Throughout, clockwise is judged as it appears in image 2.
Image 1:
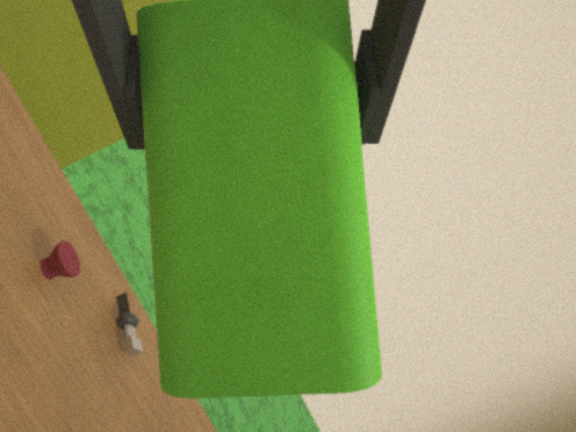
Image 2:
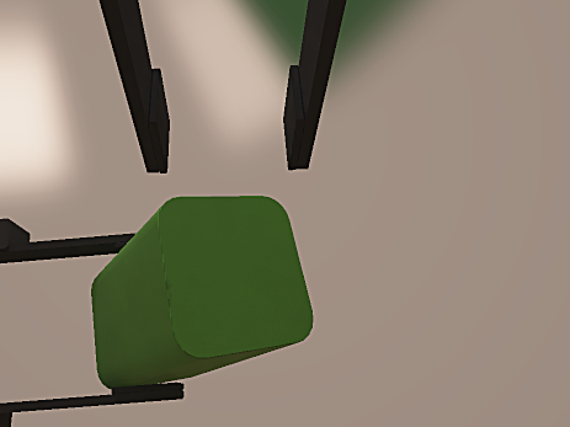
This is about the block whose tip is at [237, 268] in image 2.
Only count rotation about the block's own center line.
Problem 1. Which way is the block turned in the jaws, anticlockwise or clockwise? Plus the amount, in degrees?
anticlockwise, 6 degrees
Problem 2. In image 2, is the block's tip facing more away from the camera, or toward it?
toward
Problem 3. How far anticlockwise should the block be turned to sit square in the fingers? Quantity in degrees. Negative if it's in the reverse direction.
-6
